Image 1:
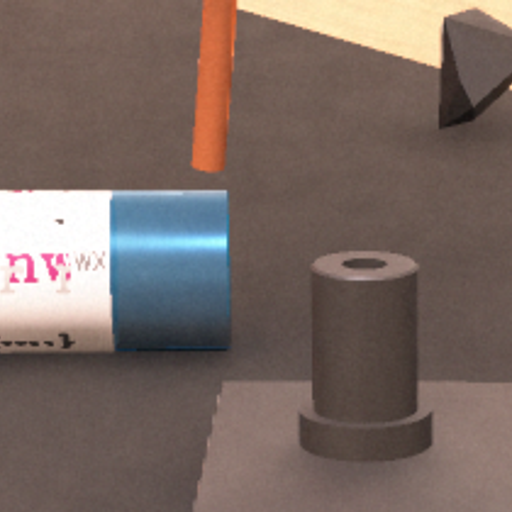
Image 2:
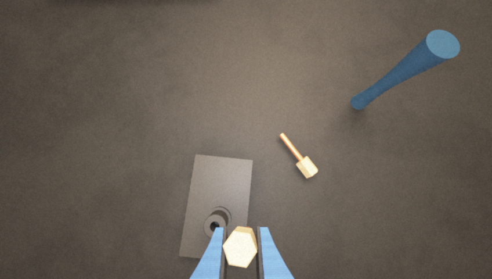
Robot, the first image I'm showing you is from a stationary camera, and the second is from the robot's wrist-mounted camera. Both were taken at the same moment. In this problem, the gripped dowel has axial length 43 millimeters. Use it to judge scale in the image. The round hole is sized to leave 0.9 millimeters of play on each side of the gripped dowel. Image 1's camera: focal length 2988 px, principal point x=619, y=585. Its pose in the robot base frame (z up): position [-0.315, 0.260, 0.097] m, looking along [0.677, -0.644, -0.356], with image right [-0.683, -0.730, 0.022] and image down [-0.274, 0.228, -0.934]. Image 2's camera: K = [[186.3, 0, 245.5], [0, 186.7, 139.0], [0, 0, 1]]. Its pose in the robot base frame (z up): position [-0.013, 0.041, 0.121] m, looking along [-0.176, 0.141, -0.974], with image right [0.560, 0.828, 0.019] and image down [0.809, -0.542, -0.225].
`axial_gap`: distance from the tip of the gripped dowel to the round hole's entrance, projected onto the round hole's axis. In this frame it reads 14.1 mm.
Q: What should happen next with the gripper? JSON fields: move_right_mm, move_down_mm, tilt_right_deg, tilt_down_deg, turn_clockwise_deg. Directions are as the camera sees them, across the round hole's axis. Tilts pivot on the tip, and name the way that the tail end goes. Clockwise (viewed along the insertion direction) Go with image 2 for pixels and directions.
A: {"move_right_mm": -21.0, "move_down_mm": 0.6, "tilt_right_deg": 5, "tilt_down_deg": 5, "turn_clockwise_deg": 0}
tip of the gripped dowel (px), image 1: x=208, y=166
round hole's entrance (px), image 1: x=364, y=263
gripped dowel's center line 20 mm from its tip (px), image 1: x=219, y=21
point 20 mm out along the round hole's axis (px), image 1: x=363, y=120
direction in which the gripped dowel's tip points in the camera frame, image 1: [-0.13, 0.90, 0.42]
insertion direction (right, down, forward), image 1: [-0.02, 0.93, 0.36]
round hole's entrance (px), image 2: x=214, y=226
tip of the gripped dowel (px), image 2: x=247, y=230
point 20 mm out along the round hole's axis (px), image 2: x=209, y=235
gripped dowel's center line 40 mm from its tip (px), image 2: x=240, y=247
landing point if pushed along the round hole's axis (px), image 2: x=247, y=225
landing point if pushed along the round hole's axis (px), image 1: x=211, y=268
